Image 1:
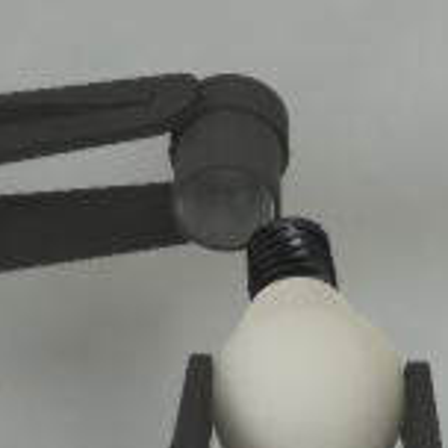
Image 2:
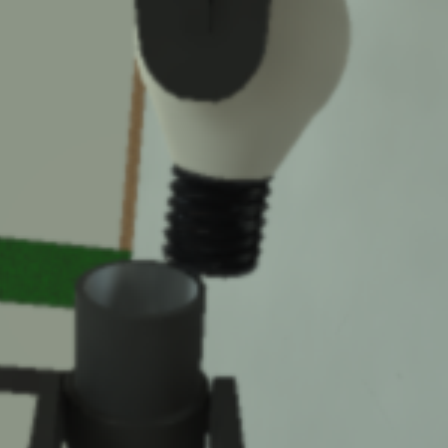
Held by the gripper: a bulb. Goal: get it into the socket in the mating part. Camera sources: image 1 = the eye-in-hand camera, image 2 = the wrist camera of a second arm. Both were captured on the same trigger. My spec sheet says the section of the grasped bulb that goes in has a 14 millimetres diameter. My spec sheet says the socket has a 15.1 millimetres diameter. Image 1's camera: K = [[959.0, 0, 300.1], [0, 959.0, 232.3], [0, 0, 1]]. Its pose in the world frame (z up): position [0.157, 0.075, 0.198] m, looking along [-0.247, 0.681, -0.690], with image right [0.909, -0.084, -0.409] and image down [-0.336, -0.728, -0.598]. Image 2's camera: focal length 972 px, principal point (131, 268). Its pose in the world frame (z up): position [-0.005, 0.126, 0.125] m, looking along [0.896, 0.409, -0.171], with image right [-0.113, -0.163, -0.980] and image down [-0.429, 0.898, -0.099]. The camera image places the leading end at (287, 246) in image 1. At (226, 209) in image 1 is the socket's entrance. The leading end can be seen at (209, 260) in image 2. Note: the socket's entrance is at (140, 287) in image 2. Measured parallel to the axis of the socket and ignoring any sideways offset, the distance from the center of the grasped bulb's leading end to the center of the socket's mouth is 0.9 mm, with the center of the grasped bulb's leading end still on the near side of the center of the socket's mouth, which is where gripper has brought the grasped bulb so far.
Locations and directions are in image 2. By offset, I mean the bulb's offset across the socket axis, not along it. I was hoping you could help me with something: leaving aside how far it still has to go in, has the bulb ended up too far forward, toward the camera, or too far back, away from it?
back
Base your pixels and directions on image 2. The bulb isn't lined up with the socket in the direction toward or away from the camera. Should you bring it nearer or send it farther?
Nearer
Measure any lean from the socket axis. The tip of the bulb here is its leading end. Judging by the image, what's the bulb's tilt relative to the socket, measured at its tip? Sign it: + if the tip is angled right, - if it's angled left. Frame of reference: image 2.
-4°
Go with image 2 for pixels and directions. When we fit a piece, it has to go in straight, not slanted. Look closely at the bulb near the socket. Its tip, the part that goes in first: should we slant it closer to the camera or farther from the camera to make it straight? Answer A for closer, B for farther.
B
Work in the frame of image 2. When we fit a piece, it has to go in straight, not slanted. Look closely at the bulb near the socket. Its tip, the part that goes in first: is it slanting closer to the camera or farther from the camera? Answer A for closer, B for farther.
A
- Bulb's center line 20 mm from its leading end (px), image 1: (300, 340)
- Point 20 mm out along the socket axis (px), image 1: (221, 297)
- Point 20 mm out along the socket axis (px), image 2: (145, 142)
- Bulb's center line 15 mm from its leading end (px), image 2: (224, 156)
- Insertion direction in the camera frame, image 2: [-0.02, 0.90, 0.43]
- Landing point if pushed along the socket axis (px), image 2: (209, 266)
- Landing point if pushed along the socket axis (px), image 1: (287, 242)
